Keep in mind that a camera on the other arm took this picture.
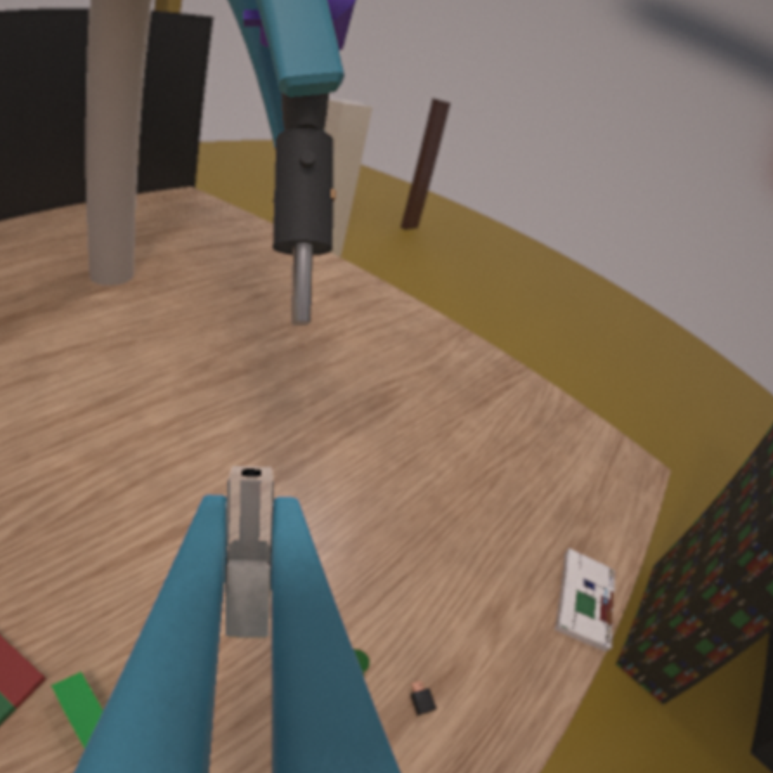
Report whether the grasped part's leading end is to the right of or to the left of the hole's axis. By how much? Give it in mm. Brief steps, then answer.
Tip at (300, 323), hole at (251, 472)
Gap along the axis ≈ 27.0 mm
Pushed straight in, it lands at (295, 473)
Its miss has a component of 44.0 px to the right
Scale that way ≈ 5.55 px/mm
Offset = 44.0 / 5.55 = 7.9 mm
So: Right, 7.9 mm

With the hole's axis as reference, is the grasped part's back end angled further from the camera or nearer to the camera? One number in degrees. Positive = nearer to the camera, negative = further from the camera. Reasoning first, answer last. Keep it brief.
If it were straight, the grasped part would be seen about 96° from end-on
It's seen about 96° from end-on
Its back end leans 96 - 96 = 0°
So: 0

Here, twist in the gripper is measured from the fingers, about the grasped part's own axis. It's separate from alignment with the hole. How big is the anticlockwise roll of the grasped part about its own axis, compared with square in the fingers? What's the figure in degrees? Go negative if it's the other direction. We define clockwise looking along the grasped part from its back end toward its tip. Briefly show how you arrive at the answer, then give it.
Across its tip, its midline runs from (292, 323) to (309, 323)
Square in the fingers, that would run from (292, 323) to (309, 323)
So it's rolled about 0°
So: 0

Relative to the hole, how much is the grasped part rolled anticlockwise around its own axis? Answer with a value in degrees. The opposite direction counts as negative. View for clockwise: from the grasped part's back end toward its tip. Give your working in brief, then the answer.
Across its tip, its midline runs from (292, 323) to (309, 323)
Matched to the hole, that would run from (292, 323) to (309, 323)
So it's rolled about 0°
So: 0

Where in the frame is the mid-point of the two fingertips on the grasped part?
(306, 121)

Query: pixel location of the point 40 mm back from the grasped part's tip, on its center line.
(304, 121)

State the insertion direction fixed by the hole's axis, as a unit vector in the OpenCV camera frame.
[-0.03, 1.00, 0.07]

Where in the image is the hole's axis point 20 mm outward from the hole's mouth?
(254, 361)

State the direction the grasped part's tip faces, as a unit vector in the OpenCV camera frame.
[-0.03, 1.00, 0.08]

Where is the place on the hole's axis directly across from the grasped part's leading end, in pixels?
(255, 322)
